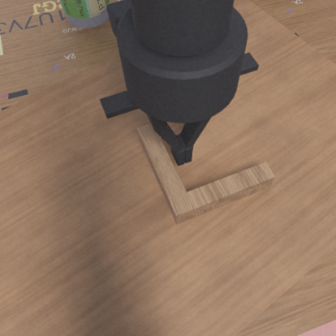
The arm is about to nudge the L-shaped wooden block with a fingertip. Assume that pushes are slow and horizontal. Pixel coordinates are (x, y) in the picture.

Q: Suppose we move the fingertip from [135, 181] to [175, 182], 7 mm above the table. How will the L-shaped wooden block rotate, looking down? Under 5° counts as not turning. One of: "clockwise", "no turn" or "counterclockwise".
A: no turn
